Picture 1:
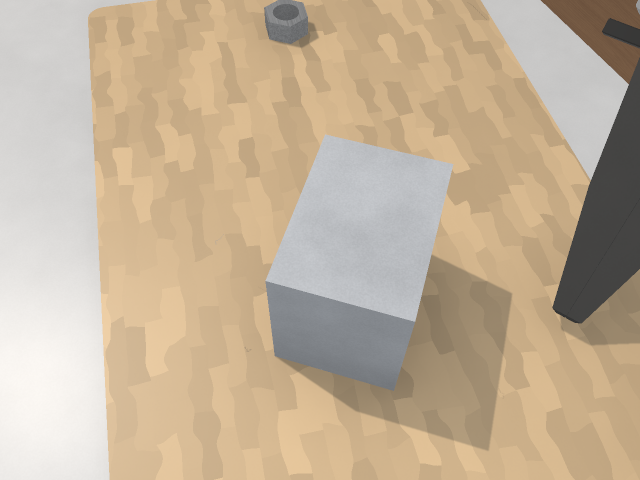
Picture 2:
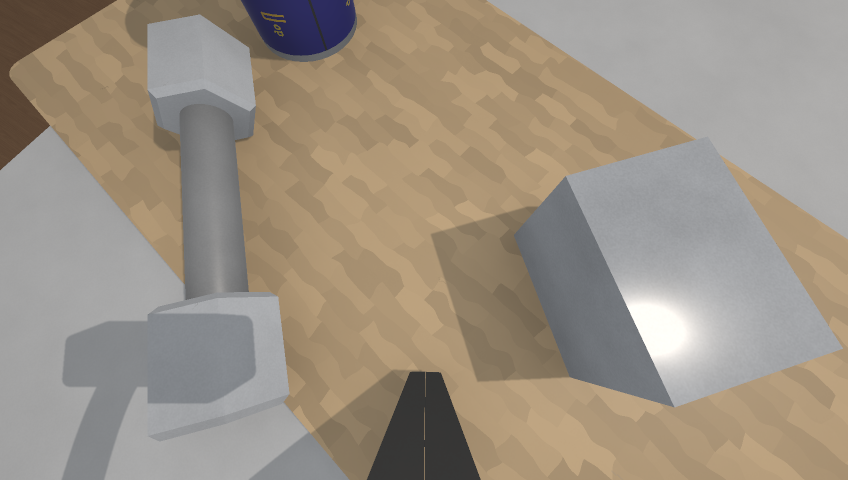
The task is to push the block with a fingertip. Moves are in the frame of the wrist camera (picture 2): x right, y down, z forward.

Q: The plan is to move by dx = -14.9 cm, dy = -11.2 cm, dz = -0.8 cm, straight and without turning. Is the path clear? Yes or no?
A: No

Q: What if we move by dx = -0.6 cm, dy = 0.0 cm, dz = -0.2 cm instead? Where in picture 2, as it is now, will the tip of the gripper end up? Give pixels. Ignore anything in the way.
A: [411, 383]

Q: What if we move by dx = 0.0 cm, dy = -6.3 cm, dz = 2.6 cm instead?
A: [425, 243]

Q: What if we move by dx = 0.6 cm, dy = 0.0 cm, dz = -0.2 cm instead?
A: [438, 382]
